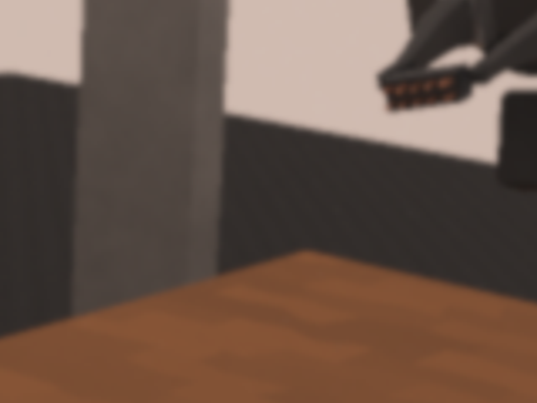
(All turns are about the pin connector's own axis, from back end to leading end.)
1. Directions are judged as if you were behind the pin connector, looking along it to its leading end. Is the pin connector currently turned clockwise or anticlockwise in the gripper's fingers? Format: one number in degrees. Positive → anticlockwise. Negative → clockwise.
-5

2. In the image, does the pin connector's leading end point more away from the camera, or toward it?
Toward

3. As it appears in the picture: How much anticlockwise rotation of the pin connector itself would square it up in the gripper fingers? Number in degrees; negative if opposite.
-5
